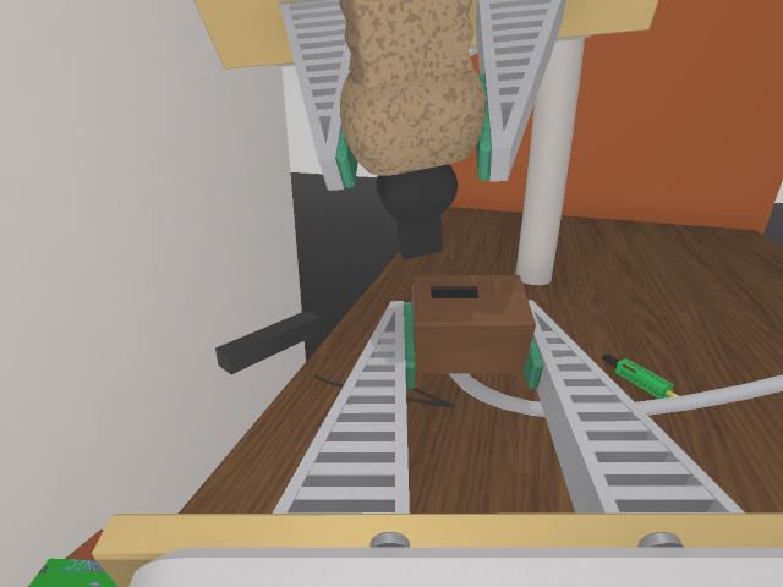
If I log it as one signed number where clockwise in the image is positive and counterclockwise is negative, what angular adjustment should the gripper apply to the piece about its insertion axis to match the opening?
14°
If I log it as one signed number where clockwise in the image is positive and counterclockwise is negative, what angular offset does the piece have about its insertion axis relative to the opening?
-14°
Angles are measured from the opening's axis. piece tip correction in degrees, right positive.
-5
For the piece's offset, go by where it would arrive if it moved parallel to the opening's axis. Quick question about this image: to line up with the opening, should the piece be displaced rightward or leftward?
It should be displaced rightward.
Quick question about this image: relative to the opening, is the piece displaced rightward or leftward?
It's displaced leftward.
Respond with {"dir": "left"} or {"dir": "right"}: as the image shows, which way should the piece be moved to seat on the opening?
{"dir": "right"}
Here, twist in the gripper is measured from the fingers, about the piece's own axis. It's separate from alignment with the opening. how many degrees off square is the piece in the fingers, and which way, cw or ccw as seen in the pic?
19° ccw
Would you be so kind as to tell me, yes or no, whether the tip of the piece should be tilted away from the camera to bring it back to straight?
Yes
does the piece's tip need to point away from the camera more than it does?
yes
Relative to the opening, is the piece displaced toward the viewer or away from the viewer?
Away from the viewer
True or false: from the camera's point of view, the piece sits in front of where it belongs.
False
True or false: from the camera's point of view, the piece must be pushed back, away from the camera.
False
